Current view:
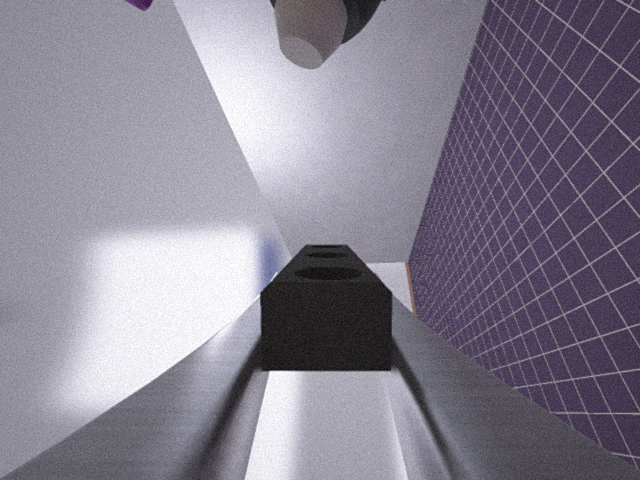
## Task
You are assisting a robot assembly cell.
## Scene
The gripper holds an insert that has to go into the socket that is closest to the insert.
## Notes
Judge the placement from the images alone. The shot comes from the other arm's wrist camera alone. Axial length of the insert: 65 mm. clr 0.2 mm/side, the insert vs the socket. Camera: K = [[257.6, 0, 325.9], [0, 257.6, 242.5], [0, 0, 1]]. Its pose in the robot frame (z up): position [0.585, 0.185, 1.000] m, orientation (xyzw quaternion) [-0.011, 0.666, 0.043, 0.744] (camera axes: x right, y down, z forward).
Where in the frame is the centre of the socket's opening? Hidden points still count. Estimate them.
(329, 272)
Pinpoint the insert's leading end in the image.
(301, 54)
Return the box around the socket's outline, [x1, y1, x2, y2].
[295, 266, 363, 279]
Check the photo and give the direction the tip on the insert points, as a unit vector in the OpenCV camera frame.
[-0.29, 0.96, 0.05]
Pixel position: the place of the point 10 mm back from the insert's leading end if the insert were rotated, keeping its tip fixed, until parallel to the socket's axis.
(300, 15)
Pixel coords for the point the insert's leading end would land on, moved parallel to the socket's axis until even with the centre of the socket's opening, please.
(302, 270)
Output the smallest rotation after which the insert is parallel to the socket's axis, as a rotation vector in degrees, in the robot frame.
[-17, 0, -3]
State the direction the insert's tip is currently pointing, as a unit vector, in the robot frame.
[-0.05, 0.94, 0.33]
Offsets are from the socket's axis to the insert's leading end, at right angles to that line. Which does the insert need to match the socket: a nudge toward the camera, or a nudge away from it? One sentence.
It needs a nudge toward the camera.
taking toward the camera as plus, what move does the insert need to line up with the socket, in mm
+2.4 mm
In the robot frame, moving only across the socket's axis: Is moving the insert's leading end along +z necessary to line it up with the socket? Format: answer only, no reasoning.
No
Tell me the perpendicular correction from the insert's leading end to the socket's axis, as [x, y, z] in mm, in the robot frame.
[-1.2, 0.4, -8.0]
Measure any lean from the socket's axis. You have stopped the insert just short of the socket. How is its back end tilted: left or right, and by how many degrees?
Right, 17°
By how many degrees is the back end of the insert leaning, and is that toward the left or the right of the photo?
17°, toward the right.
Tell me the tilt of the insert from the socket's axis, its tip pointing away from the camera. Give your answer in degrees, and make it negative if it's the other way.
-1
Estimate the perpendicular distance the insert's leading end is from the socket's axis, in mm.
8.1 mm
